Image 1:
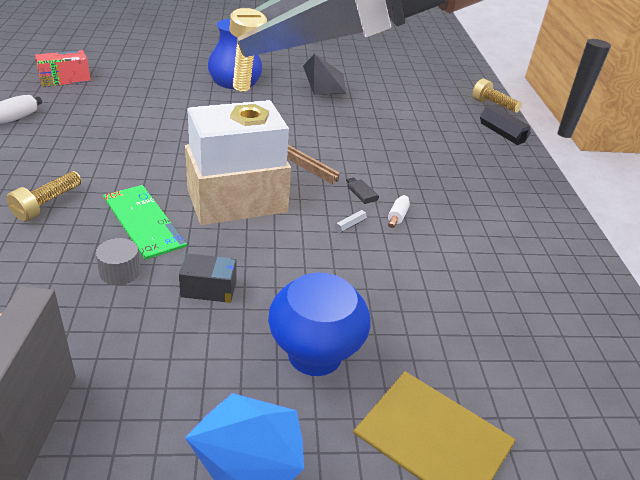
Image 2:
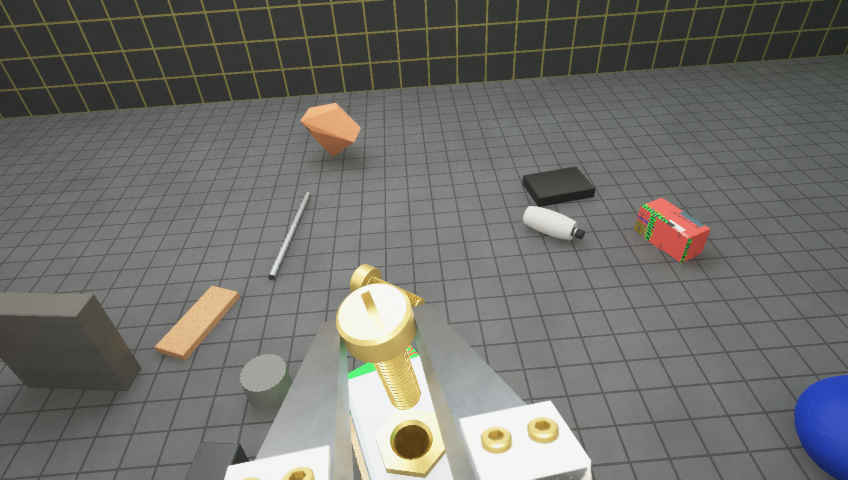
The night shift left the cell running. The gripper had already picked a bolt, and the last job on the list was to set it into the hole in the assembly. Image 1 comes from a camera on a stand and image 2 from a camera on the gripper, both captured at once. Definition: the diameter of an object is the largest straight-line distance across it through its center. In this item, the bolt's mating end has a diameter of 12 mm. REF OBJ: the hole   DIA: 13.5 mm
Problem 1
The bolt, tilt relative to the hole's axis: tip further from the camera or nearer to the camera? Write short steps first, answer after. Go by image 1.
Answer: If it were straight, the bolt would be seen about 65° from end-on
It's seen about 58° from end-on
Its tail end leans 65 - 58 = 7° nearer to the camera, so its tip points further from the camera
=> Further
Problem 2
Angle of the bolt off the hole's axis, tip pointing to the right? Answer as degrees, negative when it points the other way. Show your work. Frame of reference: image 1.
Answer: Tip at (241, 86)
50 mm back along its center line: (248, 18)
If it were straight, that would be at (242, 13)
The difference has a component of 6.8 px to the right
At about 1.6 px/mm, that's 6.8 / 1.6 = 4.2 mm
Its tail end leans asin(4.2 / 50) = 5° that way, so its tip points to the left
=> -5
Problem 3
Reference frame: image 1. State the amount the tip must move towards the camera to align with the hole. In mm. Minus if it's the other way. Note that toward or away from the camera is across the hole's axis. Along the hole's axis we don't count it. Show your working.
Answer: Image 1: tip at (241, 86), hole at (250, 112)
Image 2: tip at (405, 395), hole at (411, 439)
Let g be the gap along the axis, d the offset away from image 1's camera, and s the offset to the right in image 1
s ≈ -6.1 mm
In image 1 it looks 16.8 mm out along the axis: 0.89 g + 0.46 d = 16.8
In image 2 it looks -0.1 mm across the axis (right is positive): 1.0 d - 0.05 s = -0.1
Solving: g = 19.1 mm, d = -0.4 mm
=> -0.4
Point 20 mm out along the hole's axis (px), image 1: (250, 85)
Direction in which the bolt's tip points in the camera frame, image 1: [-0.18, 0.69, 0.70]
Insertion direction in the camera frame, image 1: [-0.09, 0.78, 0.62]
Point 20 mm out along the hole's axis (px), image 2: (407, 409)
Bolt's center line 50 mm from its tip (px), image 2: (373, 313)
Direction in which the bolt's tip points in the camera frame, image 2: [0.17, 0.70, 0.70]
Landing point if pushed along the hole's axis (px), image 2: (409, 424)
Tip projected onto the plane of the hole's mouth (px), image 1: (241, 112)
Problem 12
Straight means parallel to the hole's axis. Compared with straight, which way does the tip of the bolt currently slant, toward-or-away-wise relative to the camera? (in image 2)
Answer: Away from the camera
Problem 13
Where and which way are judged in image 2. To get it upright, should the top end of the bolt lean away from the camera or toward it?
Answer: away
